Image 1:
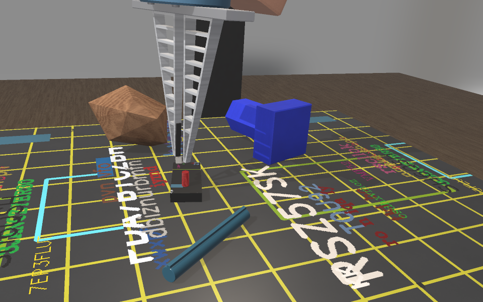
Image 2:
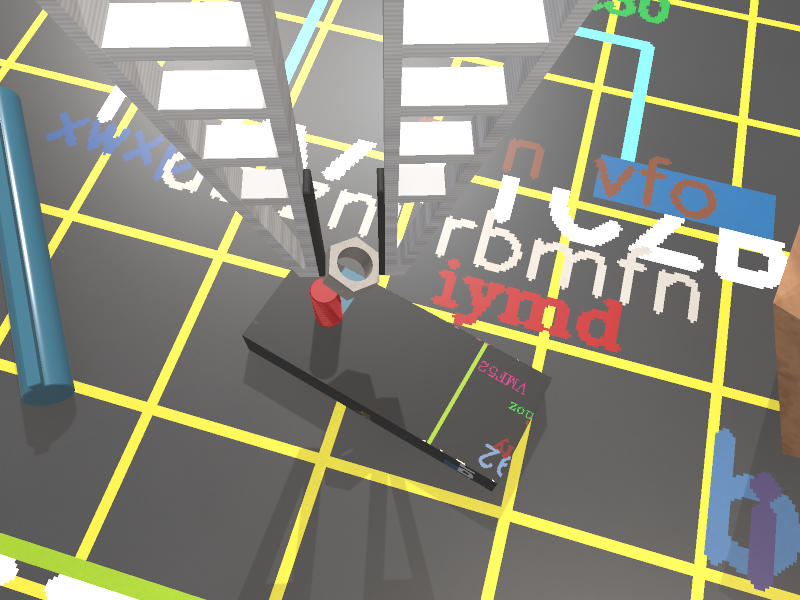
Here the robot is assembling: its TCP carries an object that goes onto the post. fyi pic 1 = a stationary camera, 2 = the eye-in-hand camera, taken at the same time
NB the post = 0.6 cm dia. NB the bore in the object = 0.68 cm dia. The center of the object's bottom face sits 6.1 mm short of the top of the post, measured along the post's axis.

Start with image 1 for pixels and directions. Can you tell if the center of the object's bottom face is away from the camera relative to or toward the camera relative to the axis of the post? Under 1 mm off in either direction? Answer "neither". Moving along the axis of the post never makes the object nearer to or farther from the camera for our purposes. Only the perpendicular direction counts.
away

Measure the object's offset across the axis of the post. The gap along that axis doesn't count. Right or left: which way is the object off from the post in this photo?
It's off to the left.

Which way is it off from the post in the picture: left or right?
Left

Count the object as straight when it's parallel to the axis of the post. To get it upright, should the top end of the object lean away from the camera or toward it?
toward
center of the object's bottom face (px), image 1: x=181, y=162
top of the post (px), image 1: x=185, y=171
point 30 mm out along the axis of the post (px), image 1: x=185, y=136
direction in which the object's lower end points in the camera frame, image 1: [0.08, 0.99, 0.07]
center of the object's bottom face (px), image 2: x=347, y=273
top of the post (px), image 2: x=324, y=289
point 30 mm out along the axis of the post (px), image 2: x=309, y=206
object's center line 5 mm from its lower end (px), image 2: x=354, y=264
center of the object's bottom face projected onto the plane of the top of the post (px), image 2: x=349, y=288
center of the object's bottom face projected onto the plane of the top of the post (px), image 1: x=182, y=169

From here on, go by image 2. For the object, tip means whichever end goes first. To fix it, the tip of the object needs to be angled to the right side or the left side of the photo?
It needs to be angled to the right side.

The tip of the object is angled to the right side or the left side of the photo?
It is angled to the left side.

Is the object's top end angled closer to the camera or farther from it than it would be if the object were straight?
It's angled closer to the camera.
